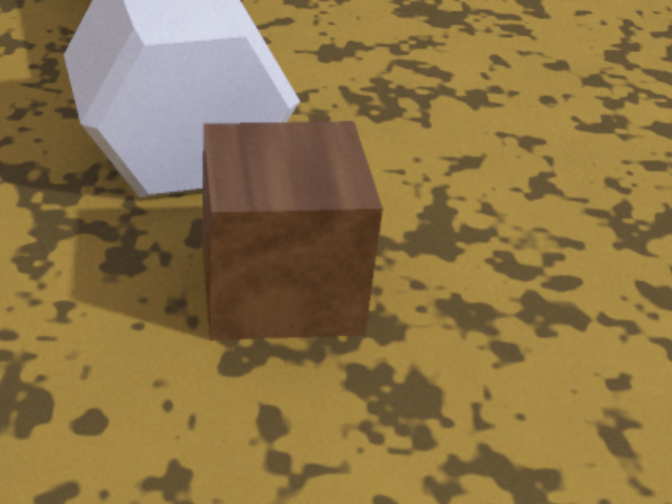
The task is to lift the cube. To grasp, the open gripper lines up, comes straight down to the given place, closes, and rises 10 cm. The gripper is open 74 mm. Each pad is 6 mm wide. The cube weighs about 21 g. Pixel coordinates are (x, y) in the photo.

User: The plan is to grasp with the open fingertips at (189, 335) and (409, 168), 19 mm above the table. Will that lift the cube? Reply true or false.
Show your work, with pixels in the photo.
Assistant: Way in: clear.
The fingers overlap it by 14 mm from their tips.
They meet a corner or a slope.
That's too steep for friction to hold.
Answer: false
